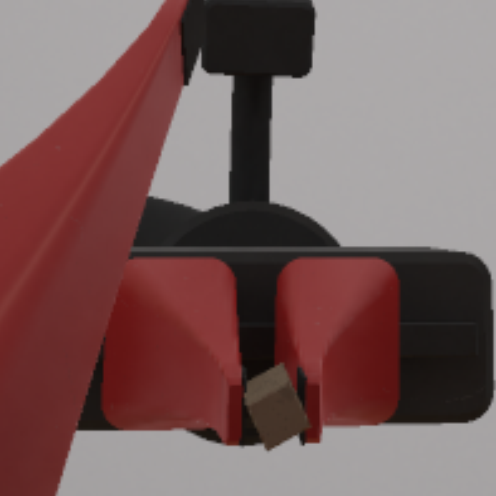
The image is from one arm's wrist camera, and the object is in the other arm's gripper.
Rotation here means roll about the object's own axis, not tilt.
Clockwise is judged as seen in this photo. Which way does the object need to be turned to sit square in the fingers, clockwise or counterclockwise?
clockwise
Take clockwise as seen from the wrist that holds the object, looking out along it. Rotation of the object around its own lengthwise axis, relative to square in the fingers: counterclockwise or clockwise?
clockwise
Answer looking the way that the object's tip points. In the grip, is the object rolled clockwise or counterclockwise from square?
clockwise
